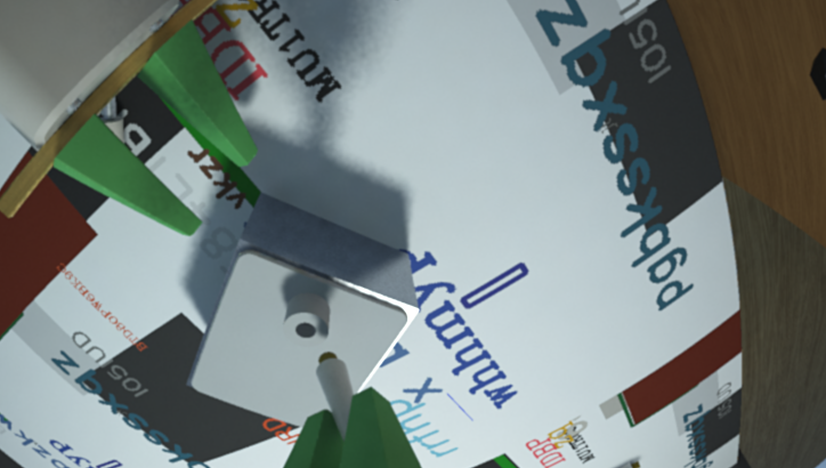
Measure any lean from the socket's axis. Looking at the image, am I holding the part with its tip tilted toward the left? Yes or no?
Yes
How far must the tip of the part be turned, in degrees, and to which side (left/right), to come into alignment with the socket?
12 degrees, right
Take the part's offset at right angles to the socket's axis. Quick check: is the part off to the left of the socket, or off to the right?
It's off to the right.
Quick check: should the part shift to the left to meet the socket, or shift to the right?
It should shift to the left.
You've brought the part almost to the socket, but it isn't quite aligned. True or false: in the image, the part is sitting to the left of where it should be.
False
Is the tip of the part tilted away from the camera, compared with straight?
Yes
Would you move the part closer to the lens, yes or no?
Yes
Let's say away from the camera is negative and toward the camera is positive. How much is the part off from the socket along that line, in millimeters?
-5.5 mm
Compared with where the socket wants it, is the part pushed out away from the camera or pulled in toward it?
Pushed out
